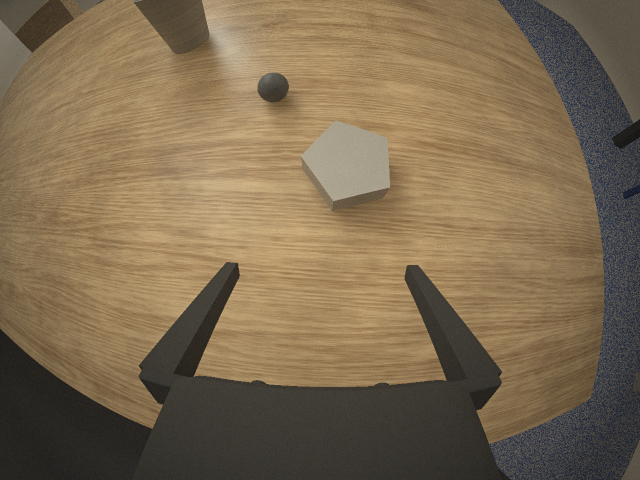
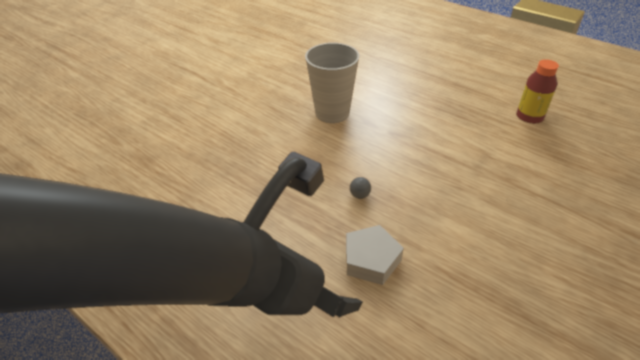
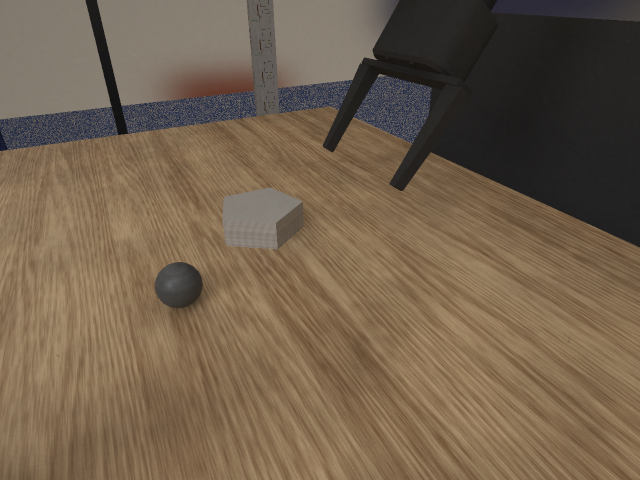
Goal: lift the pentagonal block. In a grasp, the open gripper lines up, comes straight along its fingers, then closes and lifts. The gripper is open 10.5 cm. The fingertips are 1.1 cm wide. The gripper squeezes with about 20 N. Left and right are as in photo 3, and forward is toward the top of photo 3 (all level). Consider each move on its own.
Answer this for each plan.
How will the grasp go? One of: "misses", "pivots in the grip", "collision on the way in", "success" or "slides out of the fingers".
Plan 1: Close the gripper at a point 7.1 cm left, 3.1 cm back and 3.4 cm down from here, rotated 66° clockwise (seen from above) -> success
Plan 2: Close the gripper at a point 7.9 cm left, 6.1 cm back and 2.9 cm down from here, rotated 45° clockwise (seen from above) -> collision on the way in
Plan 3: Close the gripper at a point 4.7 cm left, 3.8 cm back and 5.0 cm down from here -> collision on the way in
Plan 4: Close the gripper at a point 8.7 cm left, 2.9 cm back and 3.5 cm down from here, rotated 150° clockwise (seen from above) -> success
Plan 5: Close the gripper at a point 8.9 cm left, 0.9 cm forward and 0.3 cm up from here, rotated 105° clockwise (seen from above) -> misses
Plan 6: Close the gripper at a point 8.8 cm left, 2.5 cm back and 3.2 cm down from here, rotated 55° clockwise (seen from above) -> success
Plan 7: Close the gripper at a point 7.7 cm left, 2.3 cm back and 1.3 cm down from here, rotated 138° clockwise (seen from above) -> misses
